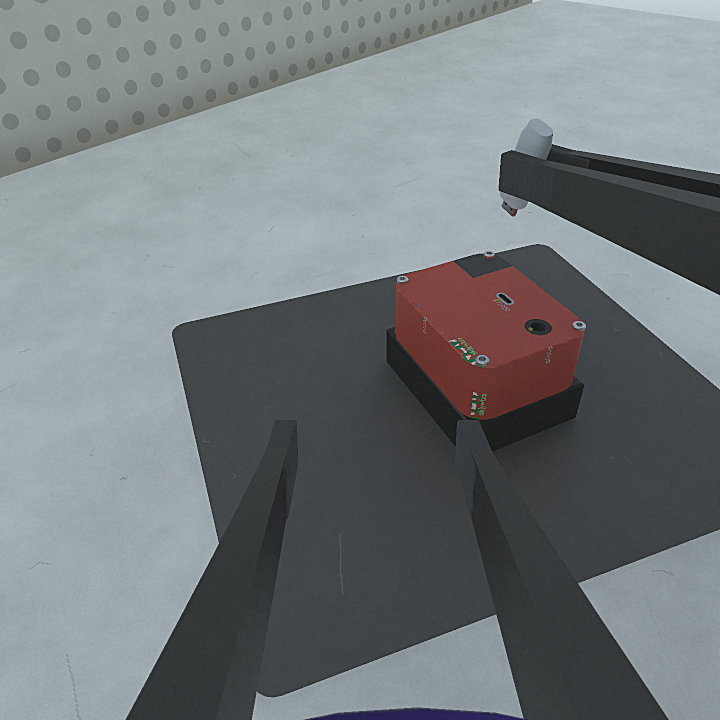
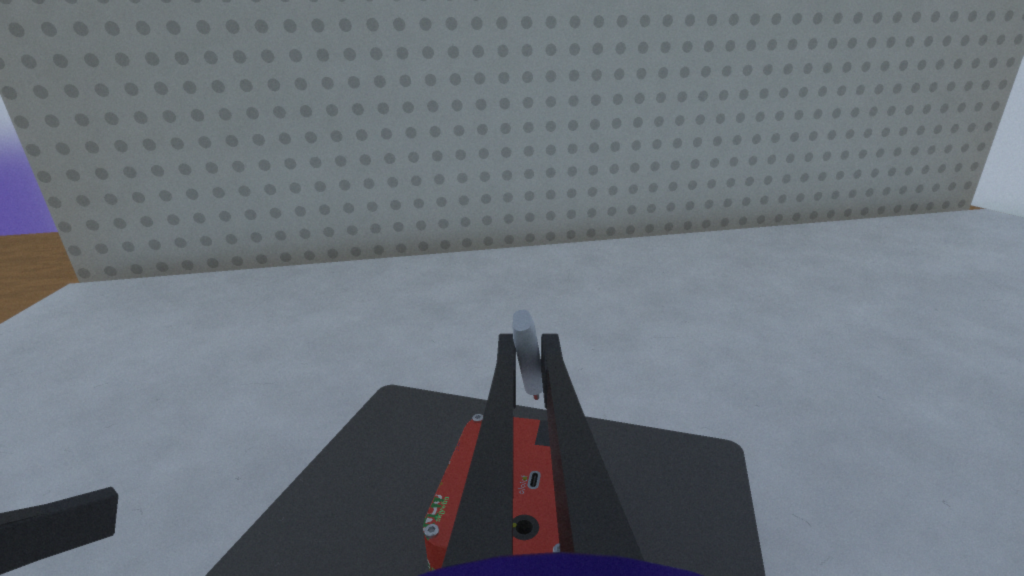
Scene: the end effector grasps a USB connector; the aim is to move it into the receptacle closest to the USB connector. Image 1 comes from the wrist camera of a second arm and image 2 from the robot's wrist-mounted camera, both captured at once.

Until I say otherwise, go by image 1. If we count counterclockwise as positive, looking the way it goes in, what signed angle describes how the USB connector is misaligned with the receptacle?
11°

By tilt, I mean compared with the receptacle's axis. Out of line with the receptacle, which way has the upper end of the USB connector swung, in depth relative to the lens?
Toward the lens

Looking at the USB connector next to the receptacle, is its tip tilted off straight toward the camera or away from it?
Its tip is tilted off away from the camera.

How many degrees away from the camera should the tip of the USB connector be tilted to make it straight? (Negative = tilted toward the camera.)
-18°

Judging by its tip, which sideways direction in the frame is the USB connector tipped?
Left

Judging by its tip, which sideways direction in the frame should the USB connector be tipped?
Right

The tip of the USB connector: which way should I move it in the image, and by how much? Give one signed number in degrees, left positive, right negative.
-10°

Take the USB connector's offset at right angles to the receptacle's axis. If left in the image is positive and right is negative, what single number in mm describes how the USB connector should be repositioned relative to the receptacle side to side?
-4 mm

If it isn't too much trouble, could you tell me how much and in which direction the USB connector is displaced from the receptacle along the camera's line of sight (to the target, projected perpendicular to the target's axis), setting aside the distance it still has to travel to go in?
5 mm away from the camera

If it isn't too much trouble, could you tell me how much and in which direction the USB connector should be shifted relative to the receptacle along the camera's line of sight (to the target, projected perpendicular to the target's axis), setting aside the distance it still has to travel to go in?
5 mm toward the camera

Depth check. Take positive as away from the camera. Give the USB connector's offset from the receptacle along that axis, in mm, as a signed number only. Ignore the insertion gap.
+5
